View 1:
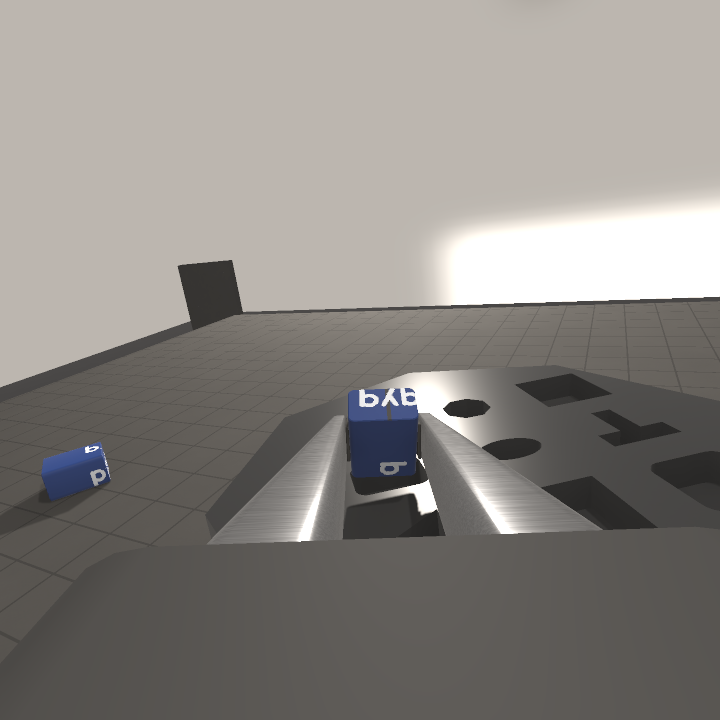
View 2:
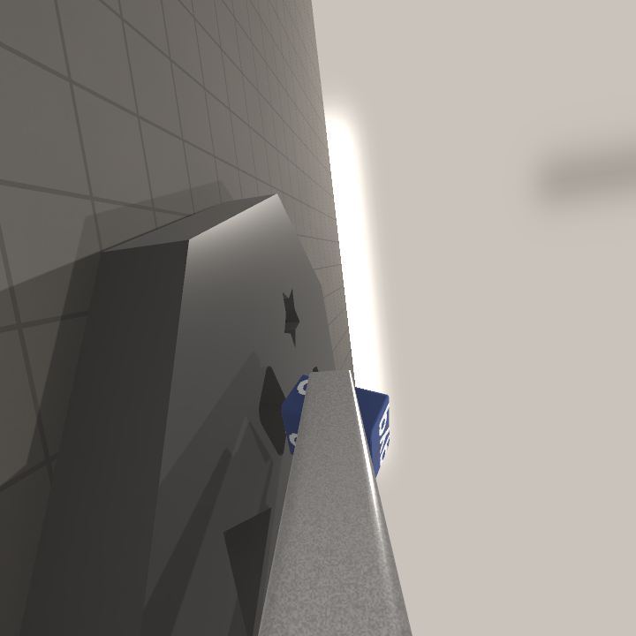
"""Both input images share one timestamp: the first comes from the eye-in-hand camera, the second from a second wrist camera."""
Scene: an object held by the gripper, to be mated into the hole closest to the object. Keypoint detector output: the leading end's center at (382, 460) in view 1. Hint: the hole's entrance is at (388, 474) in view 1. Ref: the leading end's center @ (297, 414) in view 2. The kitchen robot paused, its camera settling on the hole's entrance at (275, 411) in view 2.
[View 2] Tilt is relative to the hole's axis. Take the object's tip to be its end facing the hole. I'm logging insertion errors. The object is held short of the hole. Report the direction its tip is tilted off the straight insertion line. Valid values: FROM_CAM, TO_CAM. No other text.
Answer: FROM_CAM
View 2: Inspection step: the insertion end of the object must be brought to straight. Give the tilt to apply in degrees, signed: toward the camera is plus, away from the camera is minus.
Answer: 9°
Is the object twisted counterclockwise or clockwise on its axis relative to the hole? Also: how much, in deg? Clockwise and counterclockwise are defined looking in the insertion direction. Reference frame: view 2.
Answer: Clockwise, 11 deg
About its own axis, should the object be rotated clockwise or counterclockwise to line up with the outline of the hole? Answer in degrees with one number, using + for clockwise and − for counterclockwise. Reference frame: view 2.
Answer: -11
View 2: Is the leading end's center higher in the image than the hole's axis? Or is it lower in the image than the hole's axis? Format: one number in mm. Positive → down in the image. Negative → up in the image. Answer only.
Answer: 1
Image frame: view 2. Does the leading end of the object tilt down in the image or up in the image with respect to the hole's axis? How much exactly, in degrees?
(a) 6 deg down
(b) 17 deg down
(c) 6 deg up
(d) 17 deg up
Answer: d
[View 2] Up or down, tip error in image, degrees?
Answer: Up 17°
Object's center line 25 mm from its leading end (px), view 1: (382, 409)
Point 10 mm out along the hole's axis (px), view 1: (385, 451)
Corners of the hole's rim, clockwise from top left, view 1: (348, 469), (415, 454), (432, 481), (357, 497)
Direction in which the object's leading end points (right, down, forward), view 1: [0.03, 0.81, 0.59]
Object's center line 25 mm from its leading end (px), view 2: (373, 436)
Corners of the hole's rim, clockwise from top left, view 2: (268, 359), (289, 408), (282, 461), (256, 416)
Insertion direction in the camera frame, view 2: [-0.98, 0.09, 0.20]
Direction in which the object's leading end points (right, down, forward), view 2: [-0.90, -0.17, 0.40]
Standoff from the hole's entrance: 8 mm
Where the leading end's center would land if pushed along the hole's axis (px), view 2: (272, 415)
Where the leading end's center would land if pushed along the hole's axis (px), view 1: (385, 479)
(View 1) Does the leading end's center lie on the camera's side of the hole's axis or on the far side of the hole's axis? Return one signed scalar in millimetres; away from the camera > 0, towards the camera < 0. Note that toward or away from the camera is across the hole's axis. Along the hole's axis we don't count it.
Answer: -3
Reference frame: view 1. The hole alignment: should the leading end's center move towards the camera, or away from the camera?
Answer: Away
